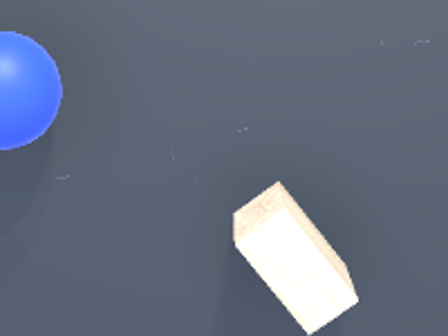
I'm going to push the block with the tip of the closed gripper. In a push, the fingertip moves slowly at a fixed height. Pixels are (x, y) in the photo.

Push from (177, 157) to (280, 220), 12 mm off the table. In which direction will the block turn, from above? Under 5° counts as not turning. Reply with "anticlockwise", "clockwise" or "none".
clockwise
